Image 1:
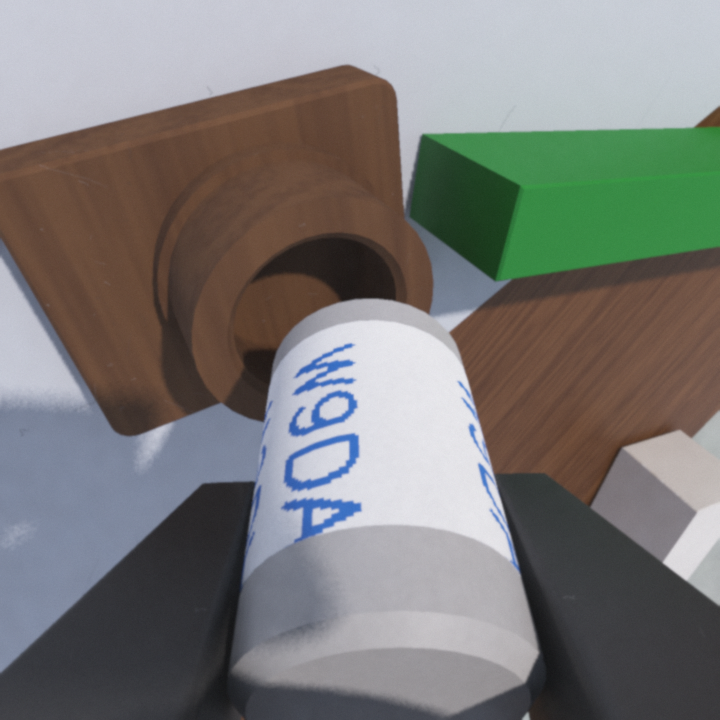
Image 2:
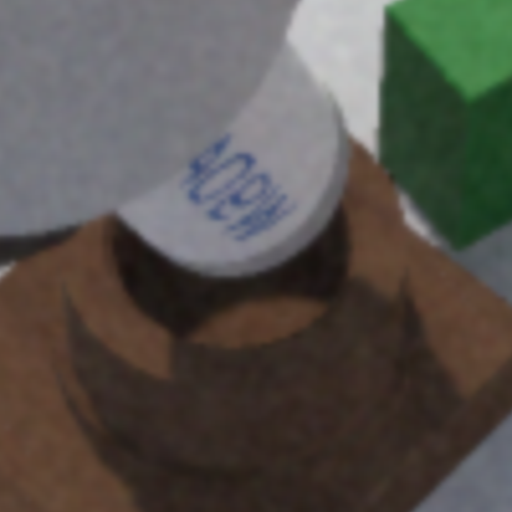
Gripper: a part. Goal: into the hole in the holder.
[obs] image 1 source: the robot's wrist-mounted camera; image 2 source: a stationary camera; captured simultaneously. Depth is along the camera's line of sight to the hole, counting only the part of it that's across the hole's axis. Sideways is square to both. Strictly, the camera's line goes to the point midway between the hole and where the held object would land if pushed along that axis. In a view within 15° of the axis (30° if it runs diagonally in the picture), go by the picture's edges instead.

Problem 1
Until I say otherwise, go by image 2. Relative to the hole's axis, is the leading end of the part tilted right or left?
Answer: Right
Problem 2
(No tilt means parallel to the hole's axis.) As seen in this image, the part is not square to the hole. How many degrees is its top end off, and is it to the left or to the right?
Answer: 18 degrees, to the left
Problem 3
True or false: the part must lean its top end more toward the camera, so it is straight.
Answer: False
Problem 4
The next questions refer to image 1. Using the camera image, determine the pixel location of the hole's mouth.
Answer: [322, 323]
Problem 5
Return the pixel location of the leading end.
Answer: [366, 371]
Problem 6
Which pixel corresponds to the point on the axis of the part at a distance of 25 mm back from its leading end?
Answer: [374, 490]
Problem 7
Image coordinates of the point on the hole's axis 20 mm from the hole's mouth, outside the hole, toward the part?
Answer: [370, 386]
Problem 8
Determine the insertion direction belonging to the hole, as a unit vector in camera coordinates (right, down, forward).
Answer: [-0.43, -0.55, 0.71]
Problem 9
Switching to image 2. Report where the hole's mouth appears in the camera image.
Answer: [232, 237]
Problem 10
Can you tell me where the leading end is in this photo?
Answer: [242, 166]
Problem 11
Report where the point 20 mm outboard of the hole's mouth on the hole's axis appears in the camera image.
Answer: [231, 151]
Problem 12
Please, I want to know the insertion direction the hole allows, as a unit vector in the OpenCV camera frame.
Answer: [0.02, 0.70, 0.71]
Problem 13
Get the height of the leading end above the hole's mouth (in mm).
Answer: 15.8
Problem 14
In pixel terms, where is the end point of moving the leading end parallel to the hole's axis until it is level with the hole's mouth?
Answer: [242, 233]
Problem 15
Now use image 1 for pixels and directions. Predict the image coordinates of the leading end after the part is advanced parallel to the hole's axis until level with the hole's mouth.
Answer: [329, 323]
